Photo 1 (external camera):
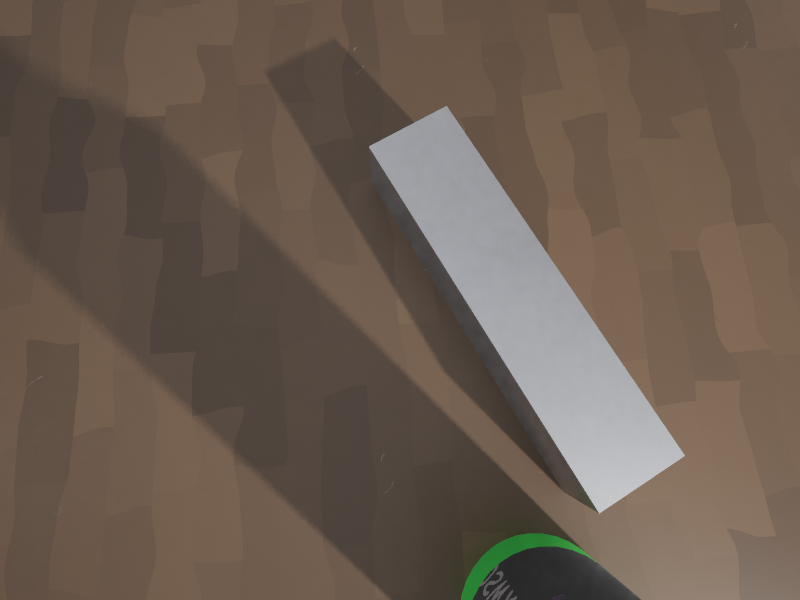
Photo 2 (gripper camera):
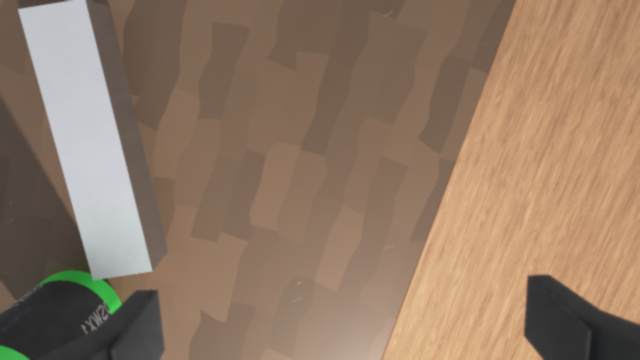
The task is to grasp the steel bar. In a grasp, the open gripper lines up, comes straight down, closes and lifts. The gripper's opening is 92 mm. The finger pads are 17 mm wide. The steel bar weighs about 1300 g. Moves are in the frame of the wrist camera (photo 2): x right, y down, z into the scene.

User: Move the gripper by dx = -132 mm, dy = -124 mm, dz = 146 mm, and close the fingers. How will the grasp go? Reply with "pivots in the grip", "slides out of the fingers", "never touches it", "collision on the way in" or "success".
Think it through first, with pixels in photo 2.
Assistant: Open fingertips: [13, 22] and [177, 16]
Their height above the table: 9 mm
Way in: clear.
The fingers overlap it by 22 mm from their tips.
Width at the pads: 35 mm
Once gripped, the pads press on it head-on.
Weight: about 1300 g
Center of mass: [101, 144], 71 mm horizontally from the middle of where it's gripped
That's more twist than the pads can resist.
Answer: pivots in the grip

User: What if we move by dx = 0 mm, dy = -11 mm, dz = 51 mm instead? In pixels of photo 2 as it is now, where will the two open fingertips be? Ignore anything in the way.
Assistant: [209, 248] and [463, 239]
